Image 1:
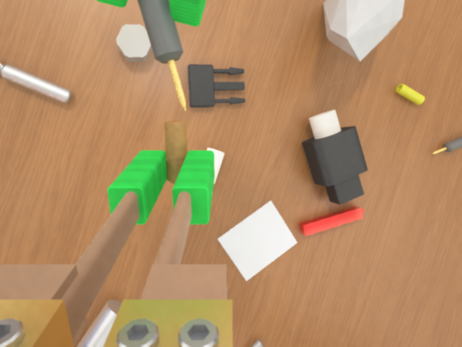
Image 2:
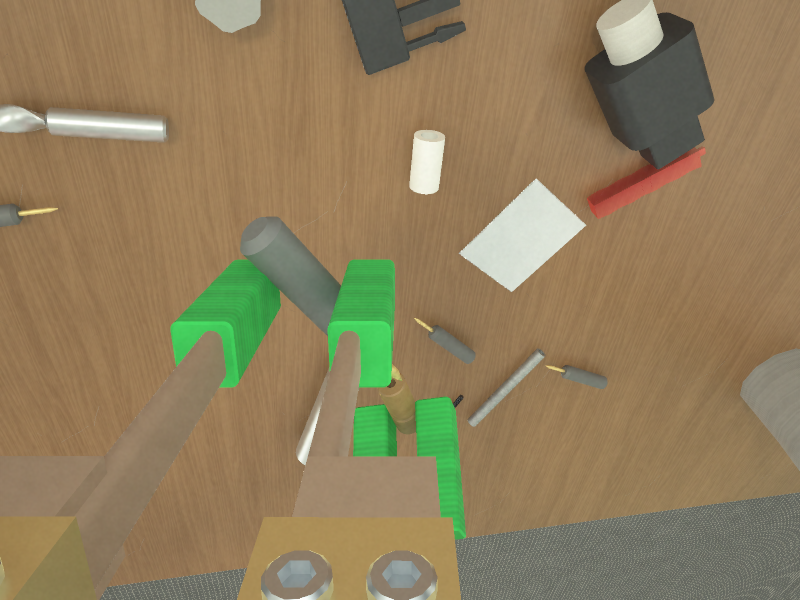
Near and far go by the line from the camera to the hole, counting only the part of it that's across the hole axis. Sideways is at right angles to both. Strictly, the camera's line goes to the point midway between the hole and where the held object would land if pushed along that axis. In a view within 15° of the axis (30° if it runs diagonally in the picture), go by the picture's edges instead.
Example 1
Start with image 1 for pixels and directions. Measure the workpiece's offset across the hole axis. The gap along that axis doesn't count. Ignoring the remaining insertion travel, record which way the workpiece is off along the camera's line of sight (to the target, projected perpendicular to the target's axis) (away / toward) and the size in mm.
Toward, 3.0 mm
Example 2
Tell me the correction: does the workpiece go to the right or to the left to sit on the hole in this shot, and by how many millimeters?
To the left, 3.9 millimeters
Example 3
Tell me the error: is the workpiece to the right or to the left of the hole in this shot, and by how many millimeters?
To the right, 3.9 millimeters
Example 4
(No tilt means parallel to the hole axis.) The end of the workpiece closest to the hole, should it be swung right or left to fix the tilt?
It should be swung left.
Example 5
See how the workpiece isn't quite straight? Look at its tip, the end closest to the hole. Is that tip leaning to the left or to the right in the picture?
Right
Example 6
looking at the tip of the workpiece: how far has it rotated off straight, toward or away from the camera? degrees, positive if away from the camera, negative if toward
-3°
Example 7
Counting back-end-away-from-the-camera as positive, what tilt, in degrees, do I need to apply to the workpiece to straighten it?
-3 degrees
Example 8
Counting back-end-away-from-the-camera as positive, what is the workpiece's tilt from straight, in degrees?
3 degrees
